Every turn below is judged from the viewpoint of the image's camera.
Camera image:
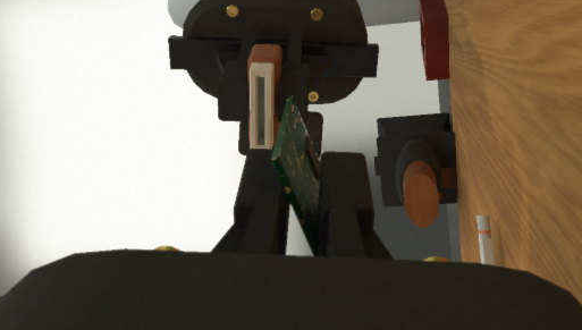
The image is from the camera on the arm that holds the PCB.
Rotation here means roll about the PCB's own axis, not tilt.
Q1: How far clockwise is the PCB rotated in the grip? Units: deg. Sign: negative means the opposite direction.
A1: -24
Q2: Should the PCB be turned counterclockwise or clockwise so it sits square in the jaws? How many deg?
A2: clockwise, 24°
